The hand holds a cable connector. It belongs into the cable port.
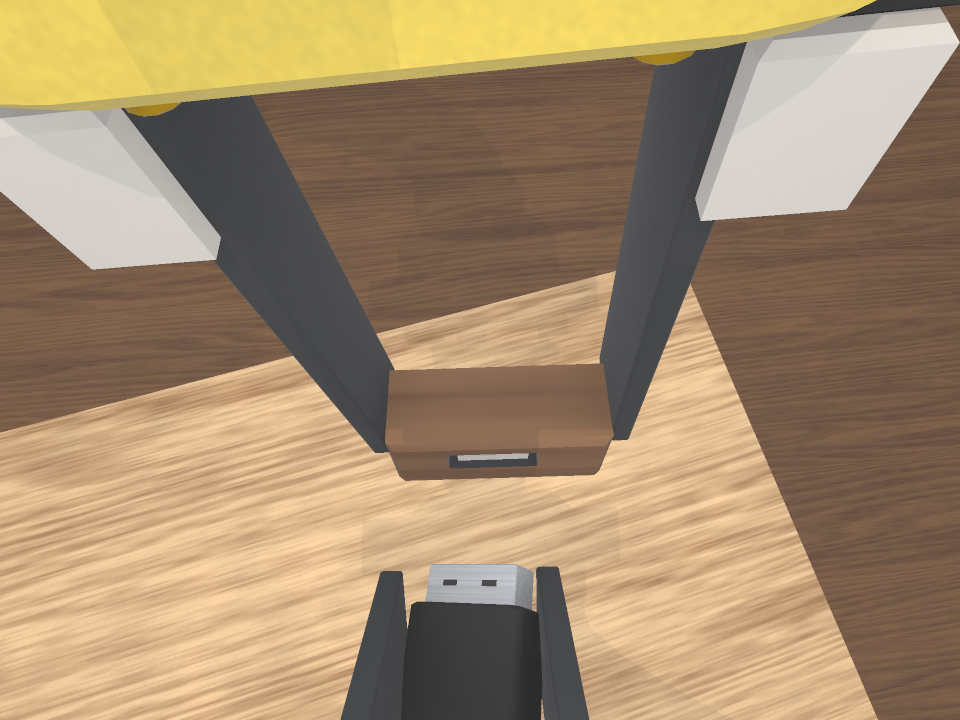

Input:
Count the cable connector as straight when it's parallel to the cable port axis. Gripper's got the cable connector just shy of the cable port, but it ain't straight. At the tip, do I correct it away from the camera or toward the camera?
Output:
Away
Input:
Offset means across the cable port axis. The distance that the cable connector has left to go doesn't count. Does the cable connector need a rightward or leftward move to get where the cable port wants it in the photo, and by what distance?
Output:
Rightward, 3 mm
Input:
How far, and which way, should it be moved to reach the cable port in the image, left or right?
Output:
3 mm right
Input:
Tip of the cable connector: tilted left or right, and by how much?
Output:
Right by 7°
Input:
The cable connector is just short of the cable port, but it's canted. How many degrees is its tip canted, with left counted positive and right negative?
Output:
-7°
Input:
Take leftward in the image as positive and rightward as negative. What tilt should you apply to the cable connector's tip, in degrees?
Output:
7°
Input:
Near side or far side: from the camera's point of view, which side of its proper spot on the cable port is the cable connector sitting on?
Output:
Near side
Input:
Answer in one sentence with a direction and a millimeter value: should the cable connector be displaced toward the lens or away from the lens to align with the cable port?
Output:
It should be displaced 5 mm away from the lens.
